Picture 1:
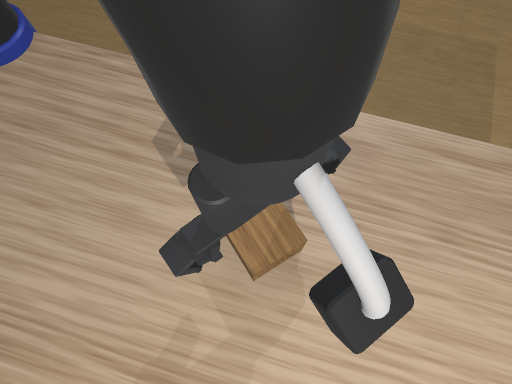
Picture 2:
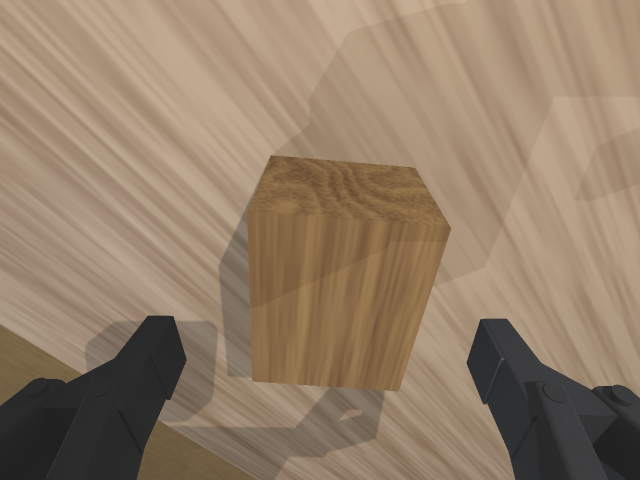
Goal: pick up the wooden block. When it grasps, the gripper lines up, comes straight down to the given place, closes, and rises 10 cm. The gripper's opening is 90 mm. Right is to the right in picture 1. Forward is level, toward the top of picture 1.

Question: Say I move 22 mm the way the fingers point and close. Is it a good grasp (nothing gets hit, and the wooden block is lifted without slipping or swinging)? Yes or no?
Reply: Yes
